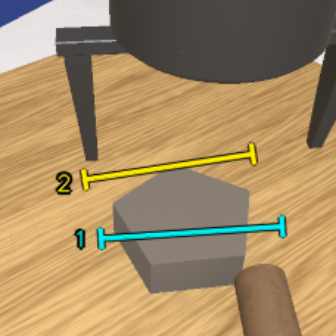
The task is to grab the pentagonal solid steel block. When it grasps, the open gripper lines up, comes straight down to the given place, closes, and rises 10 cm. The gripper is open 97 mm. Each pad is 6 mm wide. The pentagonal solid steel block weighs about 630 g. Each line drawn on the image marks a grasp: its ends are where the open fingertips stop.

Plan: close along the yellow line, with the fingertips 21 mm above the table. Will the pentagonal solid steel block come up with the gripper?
No.
